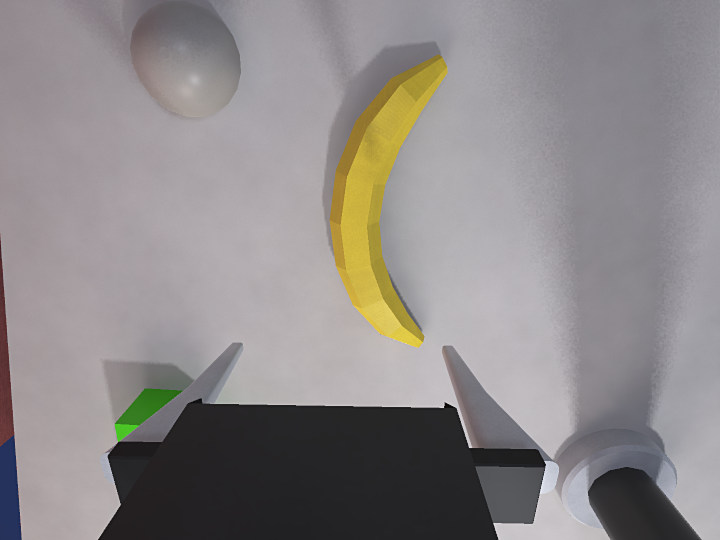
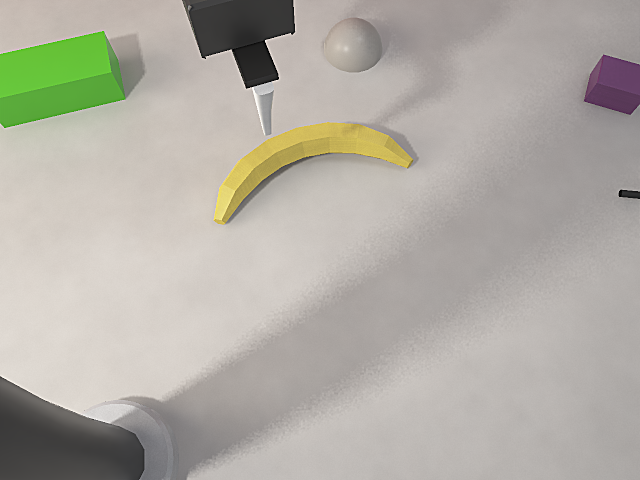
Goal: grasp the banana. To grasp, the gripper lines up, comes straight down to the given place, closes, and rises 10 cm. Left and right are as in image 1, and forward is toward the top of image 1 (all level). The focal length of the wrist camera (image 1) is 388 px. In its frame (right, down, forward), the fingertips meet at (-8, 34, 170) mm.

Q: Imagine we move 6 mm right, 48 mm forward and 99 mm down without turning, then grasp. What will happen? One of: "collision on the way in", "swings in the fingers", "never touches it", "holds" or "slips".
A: holds

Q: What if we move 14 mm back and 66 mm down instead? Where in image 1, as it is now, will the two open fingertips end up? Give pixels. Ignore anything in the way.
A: (278, 310) and (420, 312)

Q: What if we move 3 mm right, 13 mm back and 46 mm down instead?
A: (275, 324) and (430, 326)

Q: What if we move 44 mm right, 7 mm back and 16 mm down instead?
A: (346, 341) and (528, 344)

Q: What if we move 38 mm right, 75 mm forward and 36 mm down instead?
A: (333, 163) and (524, 164)

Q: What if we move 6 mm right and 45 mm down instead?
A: (279, 303) and (438, 305)

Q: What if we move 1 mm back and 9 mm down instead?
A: (249, 337) and (438, 340)

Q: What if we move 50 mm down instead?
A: (270, 299) and (426, 302)
